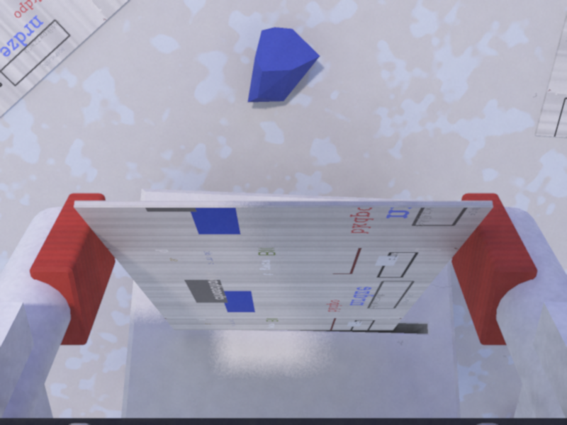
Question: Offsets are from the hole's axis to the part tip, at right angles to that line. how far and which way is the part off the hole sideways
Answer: 10 mm left
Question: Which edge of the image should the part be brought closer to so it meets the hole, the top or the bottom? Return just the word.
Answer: top
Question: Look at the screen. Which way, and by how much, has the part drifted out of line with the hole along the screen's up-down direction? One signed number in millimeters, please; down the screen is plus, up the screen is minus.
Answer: +2 mm
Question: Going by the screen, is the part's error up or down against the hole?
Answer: The error is down on the screen.
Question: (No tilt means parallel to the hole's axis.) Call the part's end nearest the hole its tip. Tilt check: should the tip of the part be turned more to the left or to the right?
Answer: left
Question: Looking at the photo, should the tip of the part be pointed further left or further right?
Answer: It should be pointed further left.
